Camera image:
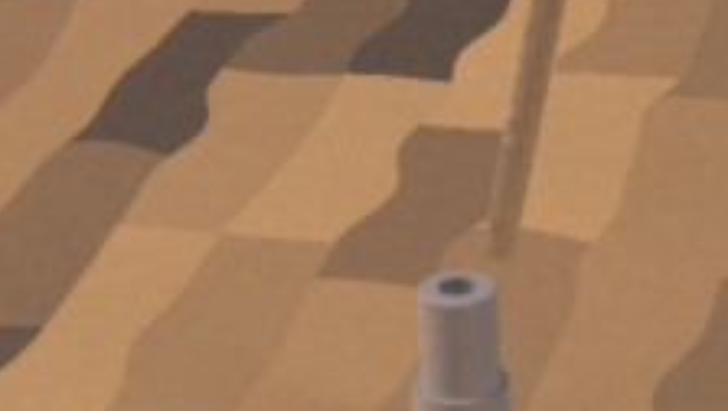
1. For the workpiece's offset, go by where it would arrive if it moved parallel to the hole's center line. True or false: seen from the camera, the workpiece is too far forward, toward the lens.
True

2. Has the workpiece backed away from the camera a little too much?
No

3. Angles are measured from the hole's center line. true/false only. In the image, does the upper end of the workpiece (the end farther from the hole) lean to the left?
false

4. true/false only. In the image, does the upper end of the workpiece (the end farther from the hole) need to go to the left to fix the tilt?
true

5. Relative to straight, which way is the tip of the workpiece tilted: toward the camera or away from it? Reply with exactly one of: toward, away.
away

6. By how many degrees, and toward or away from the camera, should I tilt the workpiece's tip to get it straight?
6 degrees, toward the camera.

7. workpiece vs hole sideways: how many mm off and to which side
8.5 mm, right

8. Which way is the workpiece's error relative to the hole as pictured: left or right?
Right

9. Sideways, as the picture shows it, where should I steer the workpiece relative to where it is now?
Further left
